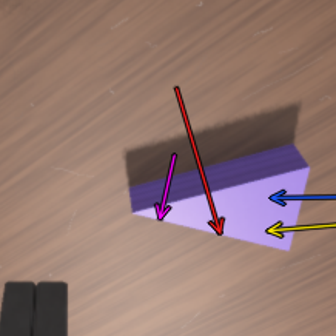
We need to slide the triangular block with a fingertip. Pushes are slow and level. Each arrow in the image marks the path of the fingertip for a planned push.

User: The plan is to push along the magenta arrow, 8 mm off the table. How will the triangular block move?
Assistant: It slides, and turns counterclockwise by about 30° (seen from above).
